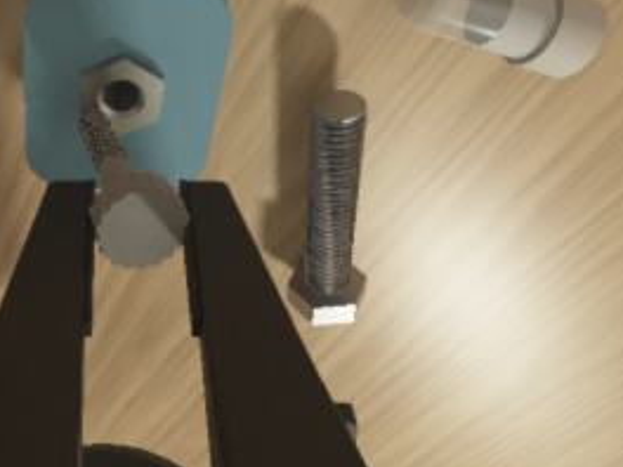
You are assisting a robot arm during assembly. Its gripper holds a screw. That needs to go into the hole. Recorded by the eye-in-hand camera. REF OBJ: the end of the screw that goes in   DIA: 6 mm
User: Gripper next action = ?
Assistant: Swing the screw's rear end 13 degrees left and 11 degrees away from the camera, pivoting on its tip. Shift the screw 0.005 m right and 0.005 m towards the camera. Then guide it straight in.
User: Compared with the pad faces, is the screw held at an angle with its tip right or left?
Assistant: left
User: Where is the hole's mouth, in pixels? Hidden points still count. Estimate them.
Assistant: (121, 99)
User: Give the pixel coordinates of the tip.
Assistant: (92, 122)
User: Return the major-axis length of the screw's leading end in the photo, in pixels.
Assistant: 30 px
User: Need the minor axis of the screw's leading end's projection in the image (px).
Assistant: 27 px
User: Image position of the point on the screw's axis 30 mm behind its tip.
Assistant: (130, 203)
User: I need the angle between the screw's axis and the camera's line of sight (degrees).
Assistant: 28 degrees
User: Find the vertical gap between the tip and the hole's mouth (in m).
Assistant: 0.001 m
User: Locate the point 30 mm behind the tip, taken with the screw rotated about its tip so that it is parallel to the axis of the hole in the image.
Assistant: (88, 234)
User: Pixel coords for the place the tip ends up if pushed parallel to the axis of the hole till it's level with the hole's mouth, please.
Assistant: (92, 119)
